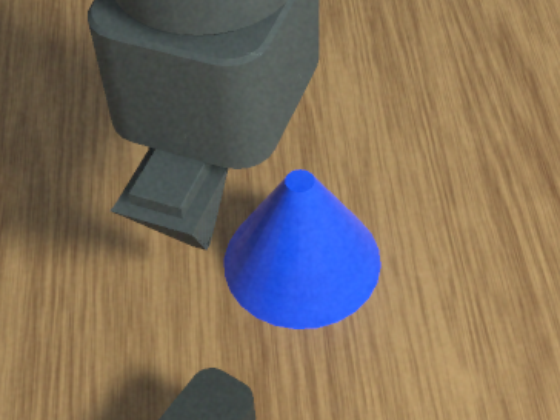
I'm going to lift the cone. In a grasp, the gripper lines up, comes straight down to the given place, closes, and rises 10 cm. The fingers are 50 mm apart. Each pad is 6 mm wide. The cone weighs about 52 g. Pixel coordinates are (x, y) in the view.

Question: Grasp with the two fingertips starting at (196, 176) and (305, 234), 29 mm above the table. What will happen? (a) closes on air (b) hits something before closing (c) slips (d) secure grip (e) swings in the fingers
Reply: b
